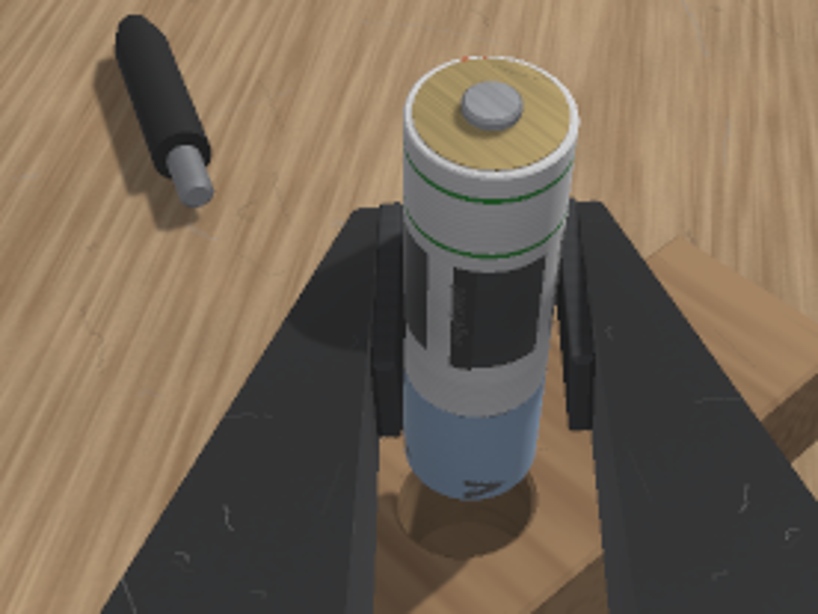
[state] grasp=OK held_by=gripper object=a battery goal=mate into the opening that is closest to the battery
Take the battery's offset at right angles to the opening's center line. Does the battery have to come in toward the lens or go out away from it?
out
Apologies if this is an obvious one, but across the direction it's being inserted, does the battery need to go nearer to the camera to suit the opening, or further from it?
further
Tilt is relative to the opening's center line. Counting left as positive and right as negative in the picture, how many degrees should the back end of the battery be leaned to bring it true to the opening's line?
3°
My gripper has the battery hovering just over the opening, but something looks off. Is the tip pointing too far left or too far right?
Too far left.
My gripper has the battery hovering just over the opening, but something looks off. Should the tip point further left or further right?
Further right.
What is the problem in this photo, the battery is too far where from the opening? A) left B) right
B
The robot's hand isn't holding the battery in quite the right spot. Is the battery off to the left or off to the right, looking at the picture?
It's off to the right.
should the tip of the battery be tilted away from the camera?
no
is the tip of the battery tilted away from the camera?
yes
